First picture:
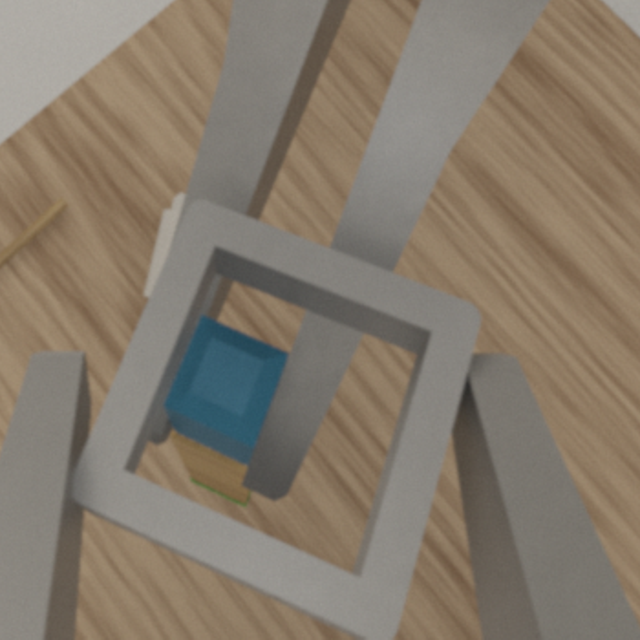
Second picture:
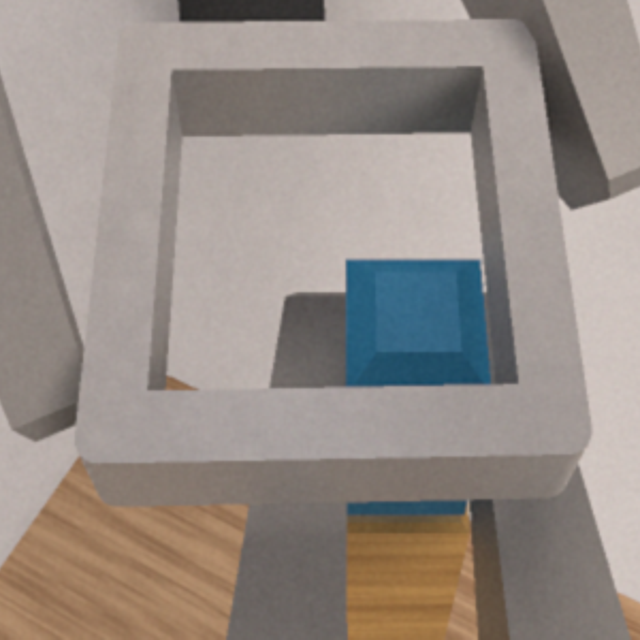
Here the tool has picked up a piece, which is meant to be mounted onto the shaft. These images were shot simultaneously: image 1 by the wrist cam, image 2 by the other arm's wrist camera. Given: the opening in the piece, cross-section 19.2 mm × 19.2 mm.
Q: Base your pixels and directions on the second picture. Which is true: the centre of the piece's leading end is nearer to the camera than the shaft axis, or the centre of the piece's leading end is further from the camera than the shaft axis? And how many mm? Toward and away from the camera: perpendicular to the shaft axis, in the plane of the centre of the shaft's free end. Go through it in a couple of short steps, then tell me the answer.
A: Leading end at (329, 274), shaft at (417, 311)
Gap along the axis ≈ 1.8 mm
Pushed straight on, it lands at (329, 287)
Its miss has a component of 19.2 px further from the camera
Scale that way ≈ 15.36 px/mm
Offset = 19.2 / 15.36 = 1.2 mm
Answer: 1.2 mm further

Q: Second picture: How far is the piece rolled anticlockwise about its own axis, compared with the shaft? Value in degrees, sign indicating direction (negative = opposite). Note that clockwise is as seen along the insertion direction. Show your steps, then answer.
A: Across its leading end, its midline runs from (116, 277) to (540, 270)
Matched to the shaft, that would run from (116, 272) to (540, 275)
So it's rolled about 1° anticlockwise
Answer: 1

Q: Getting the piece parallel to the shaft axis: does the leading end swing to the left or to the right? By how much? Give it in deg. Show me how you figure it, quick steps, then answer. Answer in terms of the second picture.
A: Leading end at (329, 274)
10 mm back along its center line: (330, 200)
If it were straight, that would be at (328, 191)
The difference has a component of 3.3 px to the right
At about 17.94 px/mm, that's 3.3 / 17.94 = 0.2 mm
Its tail end leans asin(0.2 / 10) = 1° that way, so its leading end points to the left
Answer: 1° right

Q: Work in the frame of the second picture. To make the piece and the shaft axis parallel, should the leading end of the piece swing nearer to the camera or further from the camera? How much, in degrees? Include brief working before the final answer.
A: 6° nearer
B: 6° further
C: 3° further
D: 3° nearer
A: If it were straight, the piece would be seen about 26° from end-on
It's seen about 23° from end-on
Its tail end leans 26 - 23 = 3° nearer to the camera, so its leading end points further from the camera
Answer: D

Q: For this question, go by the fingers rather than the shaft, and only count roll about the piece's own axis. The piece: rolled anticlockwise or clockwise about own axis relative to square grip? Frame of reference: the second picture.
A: clockwise

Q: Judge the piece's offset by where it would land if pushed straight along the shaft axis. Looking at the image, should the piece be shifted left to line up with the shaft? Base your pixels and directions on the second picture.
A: No

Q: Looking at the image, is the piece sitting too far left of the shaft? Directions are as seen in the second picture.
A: Yes
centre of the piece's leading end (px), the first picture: (277, 417)
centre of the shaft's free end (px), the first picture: (226, 376)
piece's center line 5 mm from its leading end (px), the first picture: (280, 406)
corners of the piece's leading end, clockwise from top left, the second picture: (134, 91), (516, 87), (570, 499), (94, 508)
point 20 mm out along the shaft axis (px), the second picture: (435, 136)
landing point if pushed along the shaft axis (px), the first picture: (276, 419)

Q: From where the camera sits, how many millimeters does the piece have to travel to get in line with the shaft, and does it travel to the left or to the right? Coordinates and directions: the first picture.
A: 4.3 mm, to the left

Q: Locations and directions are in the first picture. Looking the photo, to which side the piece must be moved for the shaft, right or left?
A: Left
